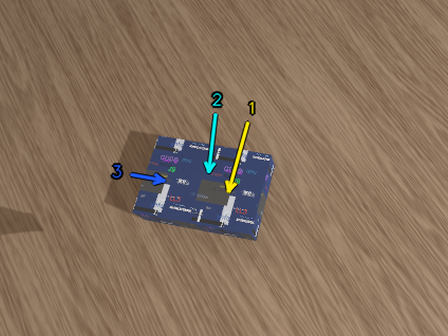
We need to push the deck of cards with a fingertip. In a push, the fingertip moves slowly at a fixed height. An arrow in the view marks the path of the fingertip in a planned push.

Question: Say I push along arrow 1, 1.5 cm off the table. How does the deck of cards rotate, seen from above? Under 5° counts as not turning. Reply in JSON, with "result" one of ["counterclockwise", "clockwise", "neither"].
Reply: {"result": "clockwise"}

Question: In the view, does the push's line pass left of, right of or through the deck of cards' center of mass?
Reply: Right of it

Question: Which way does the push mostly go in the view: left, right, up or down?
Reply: down

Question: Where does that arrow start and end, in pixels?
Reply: From [247, 123] to [228, 191]
